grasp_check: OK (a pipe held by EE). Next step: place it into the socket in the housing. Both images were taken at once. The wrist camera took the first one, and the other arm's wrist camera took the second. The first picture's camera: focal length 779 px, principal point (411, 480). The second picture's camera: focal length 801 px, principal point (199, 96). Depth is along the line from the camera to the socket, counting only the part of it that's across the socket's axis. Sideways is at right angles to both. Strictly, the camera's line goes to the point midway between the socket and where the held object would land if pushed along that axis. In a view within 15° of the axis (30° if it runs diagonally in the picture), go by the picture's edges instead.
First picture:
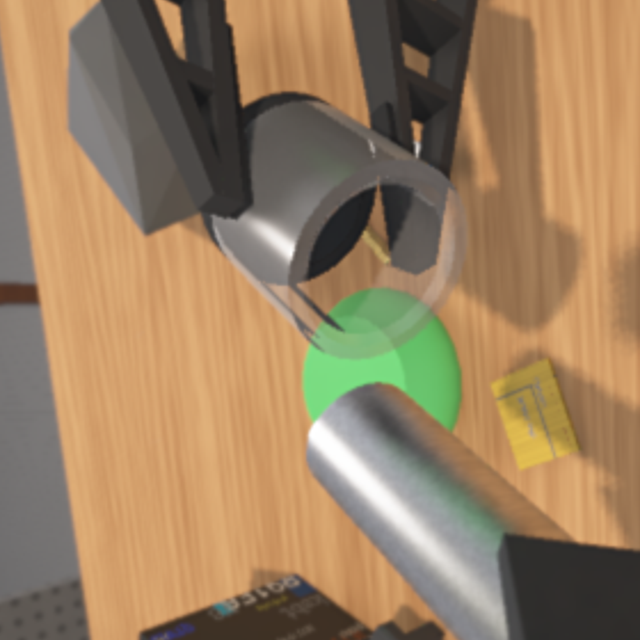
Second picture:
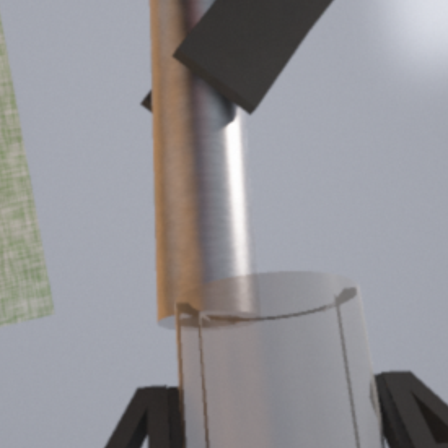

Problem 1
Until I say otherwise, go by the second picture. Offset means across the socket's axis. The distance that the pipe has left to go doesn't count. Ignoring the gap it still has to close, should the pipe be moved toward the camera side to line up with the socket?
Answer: Yes

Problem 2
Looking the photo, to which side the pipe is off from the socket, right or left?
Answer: Left

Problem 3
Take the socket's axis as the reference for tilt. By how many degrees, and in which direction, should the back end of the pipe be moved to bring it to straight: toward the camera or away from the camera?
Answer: 3°, away from the camera
